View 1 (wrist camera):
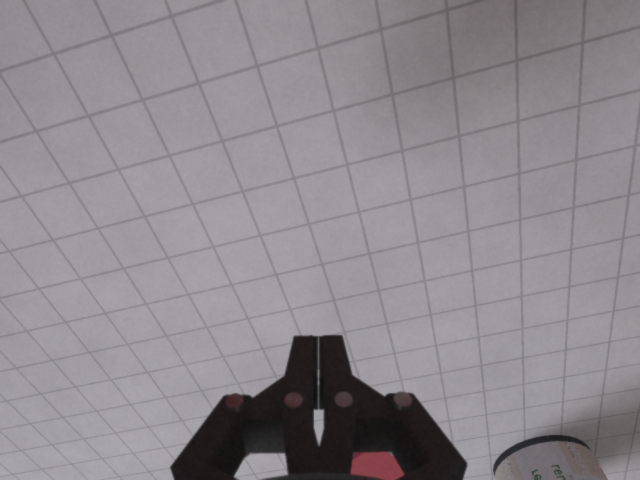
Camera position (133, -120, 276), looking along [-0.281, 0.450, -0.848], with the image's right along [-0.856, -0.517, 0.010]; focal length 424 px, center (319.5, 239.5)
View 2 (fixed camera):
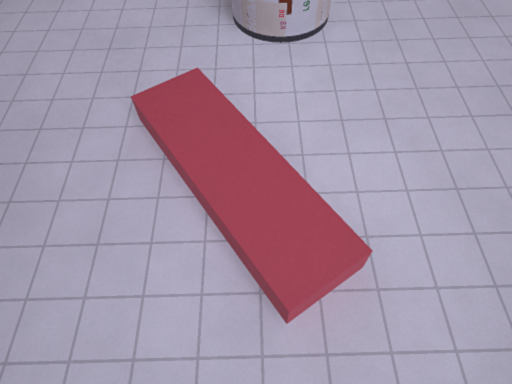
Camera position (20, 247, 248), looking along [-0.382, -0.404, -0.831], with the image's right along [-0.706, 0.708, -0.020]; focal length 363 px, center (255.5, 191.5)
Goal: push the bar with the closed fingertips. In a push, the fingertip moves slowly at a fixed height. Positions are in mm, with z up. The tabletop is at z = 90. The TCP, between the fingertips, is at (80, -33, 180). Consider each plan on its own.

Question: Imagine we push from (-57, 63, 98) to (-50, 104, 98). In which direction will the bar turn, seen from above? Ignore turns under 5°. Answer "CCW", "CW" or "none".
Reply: none

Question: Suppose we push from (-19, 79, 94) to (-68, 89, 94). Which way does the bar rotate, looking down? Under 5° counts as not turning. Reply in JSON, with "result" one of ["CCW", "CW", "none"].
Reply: {"result": "CW"}

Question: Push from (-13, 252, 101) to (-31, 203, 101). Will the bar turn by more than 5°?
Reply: No.

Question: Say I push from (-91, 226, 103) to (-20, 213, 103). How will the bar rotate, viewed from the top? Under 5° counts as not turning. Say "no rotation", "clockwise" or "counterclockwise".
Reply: clockwise
